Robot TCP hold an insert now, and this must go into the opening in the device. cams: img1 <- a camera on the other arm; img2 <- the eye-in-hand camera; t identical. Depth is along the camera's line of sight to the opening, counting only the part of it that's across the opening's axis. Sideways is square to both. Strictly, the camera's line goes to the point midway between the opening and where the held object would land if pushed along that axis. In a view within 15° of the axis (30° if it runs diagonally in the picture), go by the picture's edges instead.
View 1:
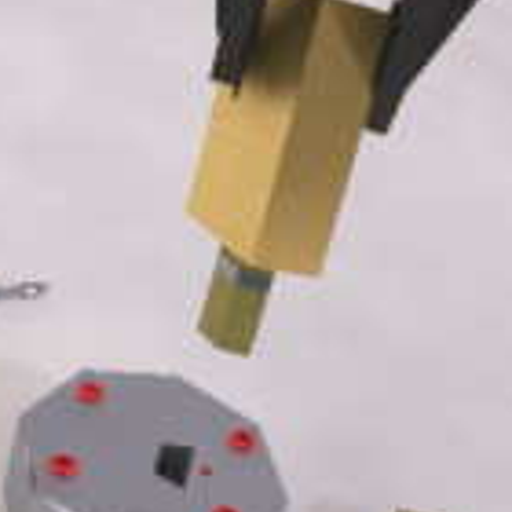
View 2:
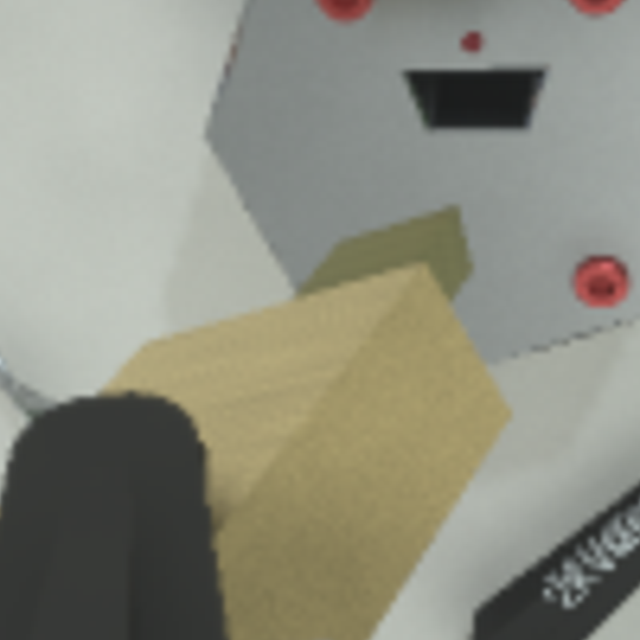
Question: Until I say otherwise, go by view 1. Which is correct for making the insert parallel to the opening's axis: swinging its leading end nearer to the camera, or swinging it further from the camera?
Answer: Further
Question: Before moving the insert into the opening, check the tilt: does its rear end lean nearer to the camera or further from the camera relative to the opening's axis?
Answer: Further
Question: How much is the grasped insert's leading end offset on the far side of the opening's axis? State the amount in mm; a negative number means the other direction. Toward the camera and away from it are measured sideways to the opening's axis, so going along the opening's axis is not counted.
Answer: +2
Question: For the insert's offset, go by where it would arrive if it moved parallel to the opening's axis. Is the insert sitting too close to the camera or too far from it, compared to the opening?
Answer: Too far
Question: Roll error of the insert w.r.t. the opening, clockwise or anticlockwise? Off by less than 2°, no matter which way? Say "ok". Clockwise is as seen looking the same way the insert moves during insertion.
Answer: Anticlockwise
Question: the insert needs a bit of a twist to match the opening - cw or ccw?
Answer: cw
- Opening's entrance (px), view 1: (174, 461)
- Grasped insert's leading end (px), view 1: (220, 341)
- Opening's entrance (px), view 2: (476, 101)
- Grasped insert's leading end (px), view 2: (416, 250)
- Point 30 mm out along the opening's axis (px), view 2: (440, 276)
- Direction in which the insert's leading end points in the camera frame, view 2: [0.51, -0.52, 0.69]
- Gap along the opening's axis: 28 mm
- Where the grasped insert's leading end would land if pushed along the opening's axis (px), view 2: (452, 93)
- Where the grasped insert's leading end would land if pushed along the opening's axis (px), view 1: (180, 456)
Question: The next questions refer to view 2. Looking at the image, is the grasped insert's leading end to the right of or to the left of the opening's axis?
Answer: Left
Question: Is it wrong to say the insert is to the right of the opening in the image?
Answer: Yes
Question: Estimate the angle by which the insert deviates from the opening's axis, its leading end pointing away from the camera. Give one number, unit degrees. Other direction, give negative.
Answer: -4.8
